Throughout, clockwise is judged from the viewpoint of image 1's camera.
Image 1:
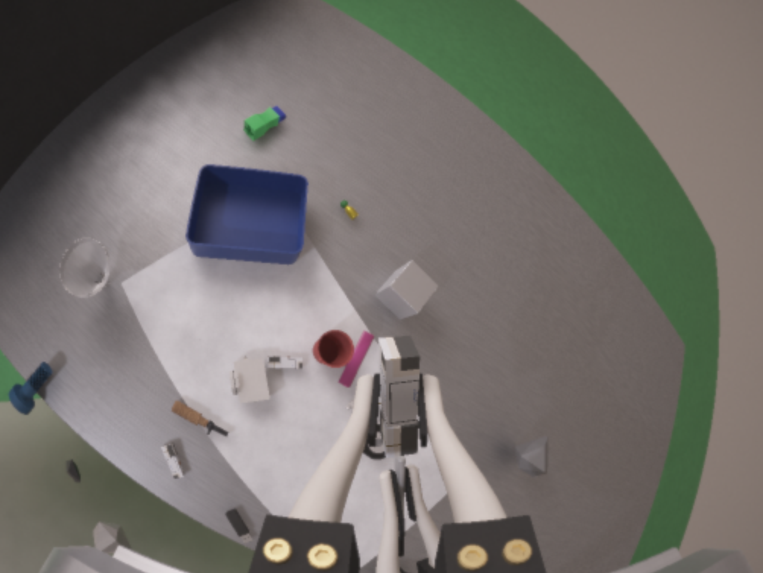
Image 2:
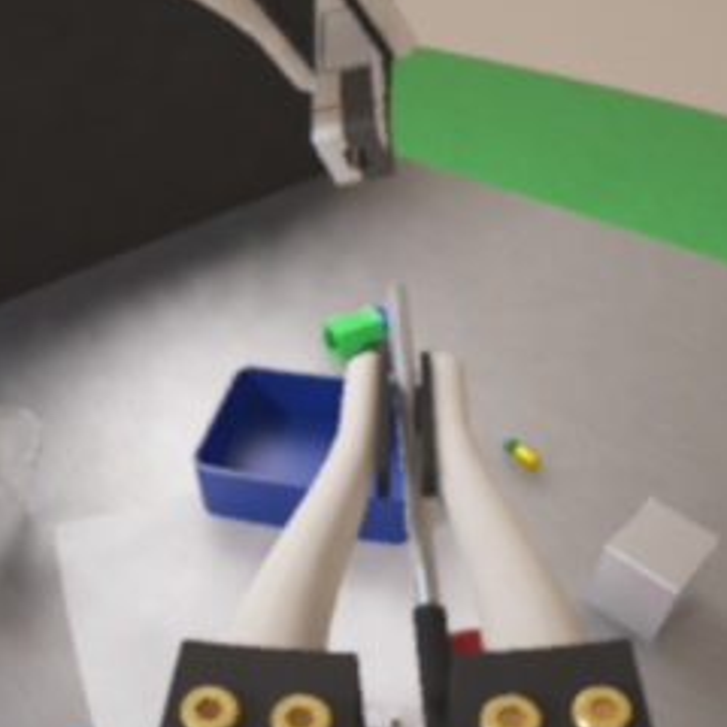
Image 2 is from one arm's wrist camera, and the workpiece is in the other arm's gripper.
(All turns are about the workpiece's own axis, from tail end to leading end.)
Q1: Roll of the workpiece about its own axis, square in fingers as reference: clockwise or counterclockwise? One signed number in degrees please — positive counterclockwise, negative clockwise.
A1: 11
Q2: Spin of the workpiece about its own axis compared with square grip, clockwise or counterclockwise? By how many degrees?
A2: counterclockwise, 11 degrees
